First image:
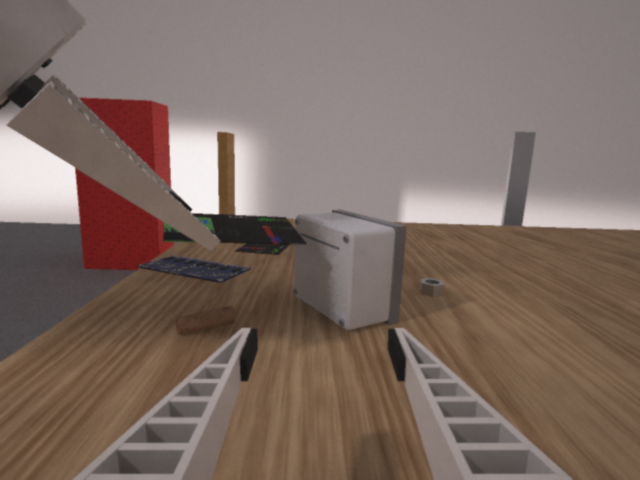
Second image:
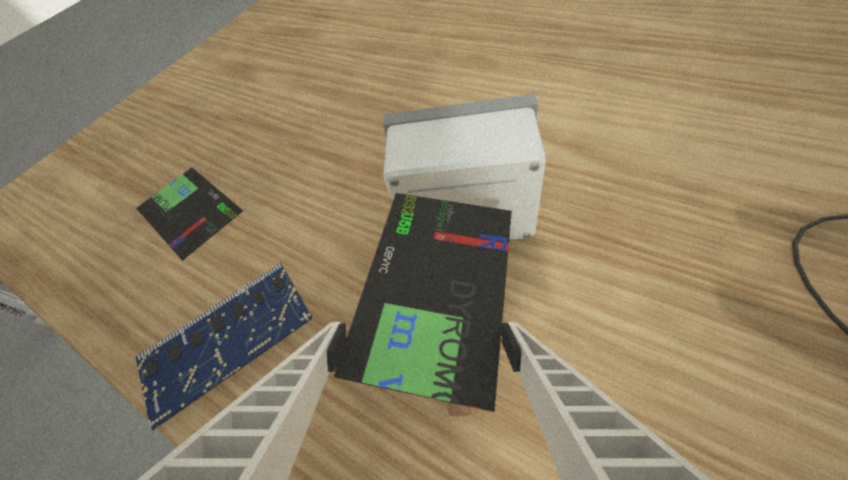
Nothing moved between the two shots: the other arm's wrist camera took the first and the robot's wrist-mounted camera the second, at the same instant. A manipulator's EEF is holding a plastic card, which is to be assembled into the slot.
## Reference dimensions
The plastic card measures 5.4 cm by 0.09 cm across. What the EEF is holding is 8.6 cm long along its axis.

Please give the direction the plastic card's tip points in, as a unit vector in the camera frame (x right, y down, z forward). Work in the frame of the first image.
[0.93, 0.02, 0.37]
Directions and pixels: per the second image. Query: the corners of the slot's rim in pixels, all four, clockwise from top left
(407, 190), (515, 179), (515, 181), (408, 193)
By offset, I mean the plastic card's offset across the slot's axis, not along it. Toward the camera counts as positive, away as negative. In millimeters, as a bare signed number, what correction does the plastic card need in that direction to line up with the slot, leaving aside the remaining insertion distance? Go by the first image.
1.5
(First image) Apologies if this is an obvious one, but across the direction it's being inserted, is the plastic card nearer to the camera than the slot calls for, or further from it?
further
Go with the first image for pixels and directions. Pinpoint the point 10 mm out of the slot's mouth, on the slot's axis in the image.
(306, 242)
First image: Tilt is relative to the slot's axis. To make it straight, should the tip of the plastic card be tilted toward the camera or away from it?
The tip should be tilted 10° away from the camera.
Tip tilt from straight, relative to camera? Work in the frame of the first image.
10° toward the camera.
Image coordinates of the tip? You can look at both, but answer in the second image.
(452, 201)
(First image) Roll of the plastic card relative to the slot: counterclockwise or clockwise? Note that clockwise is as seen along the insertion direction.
clockwise
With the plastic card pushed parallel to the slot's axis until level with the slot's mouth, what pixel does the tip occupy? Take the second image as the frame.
(451, 175)
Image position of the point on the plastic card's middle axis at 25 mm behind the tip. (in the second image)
(443, 245)
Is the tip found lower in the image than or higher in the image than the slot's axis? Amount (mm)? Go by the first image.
9.2 mm higher
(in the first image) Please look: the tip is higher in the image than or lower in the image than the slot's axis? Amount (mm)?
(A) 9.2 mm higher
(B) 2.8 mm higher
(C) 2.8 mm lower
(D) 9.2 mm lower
A
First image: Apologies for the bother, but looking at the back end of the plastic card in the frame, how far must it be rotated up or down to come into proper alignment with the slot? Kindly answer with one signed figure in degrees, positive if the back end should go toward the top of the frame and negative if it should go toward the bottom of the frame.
-6°
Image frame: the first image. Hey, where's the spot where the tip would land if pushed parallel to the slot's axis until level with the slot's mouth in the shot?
(316, 228)
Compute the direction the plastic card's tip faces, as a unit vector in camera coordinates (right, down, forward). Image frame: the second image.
[0.20, -0.79, 0.58]
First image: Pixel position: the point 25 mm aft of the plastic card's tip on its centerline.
(260, 228)
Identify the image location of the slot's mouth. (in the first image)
(318, 240)
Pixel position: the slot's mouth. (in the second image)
(460, 186)
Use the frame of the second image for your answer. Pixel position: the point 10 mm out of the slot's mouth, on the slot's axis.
(461, 201)
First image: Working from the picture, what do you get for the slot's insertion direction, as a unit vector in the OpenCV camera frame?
[0.85, -0.08, 0.52]
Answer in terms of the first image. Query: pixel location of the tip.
(295, 229)
